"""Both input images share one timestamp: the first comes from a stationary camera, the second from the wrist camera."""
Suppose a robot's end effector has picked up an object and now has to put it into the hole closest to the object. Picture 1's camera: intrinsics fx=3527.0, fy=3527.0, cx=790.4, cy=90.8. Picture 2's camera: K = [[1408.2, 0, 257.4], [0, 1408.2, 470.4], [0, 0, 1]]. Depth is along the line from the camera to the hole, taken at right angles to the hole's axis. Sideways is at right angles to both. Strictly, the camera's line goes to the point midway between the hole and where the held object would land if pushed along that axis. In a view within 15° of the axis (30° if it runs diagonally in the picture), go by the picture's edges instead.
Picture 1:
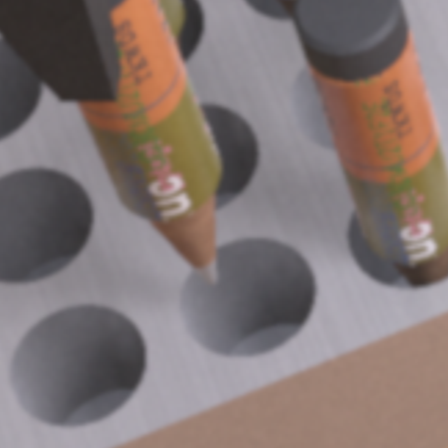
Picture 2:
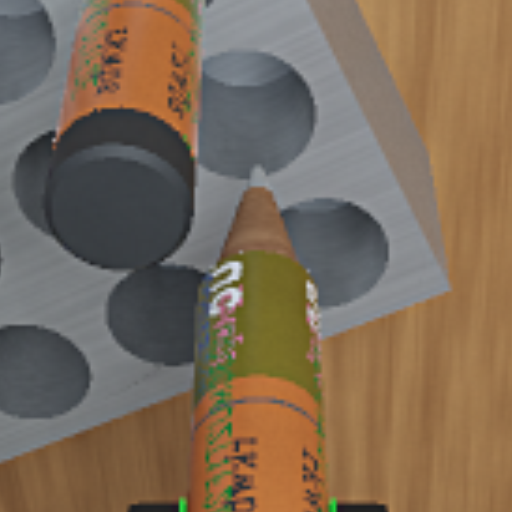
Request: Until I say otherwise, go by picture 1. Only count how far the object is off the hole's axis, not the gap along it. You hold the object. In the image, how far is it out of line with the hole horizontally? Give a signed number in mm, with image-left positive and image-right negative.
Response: +4.6 mm

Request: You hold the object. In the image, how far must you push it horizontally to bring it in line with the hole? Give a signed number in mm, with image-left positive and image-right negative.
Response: -4.6 mm
